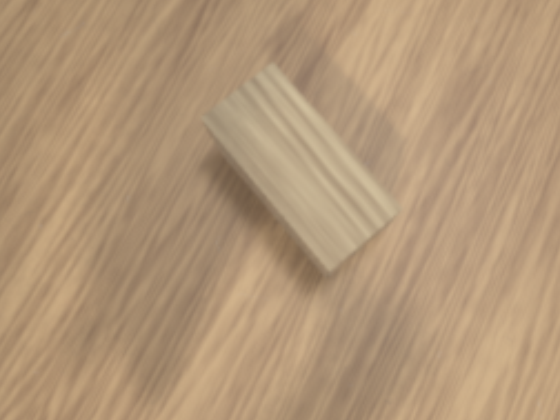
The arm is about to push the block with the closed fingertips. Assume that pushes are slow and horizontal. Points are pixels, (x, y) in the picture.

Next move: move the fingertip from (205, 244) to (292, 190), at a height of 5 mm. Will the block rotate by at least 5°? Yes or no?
No
